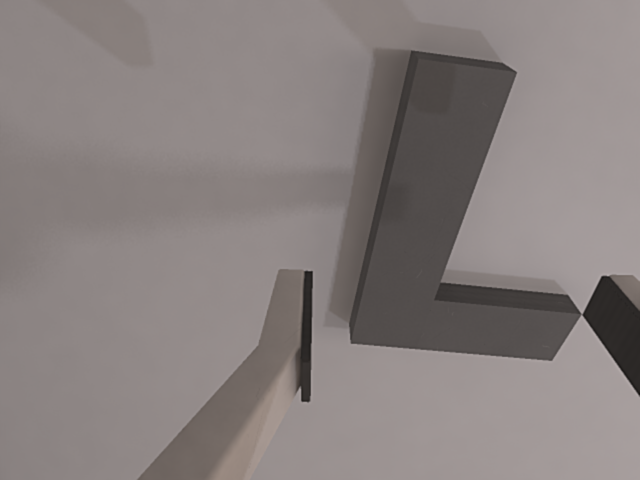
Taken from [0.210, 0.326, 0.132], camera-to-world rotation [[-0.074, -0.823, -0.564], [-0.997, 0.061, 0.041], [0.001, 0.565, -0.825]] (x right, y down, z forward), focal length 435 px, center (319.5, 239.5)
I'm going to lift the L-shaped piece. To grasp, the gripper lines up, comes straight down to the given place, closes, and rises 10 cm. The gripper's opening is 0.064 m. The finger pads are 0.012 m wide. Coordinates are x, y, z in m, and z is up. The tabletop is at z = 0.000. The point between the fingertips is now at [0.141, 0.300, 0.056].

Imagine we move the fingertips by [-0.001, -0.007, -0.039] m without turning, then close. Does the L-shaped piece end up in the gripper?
No.

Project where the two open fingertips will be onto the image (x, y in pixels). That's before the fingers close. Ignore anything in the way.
[336, 207] and [544, 211]

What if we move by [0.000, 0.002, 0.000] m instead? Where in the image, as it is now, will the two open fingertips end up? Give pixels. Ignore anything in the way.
[303, 291] and [581, 295]

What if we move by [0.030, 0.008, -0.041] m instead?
[276, 105] and [514, 111]

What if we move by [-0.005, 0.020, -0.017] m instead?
[239, 269] and [476, 273]
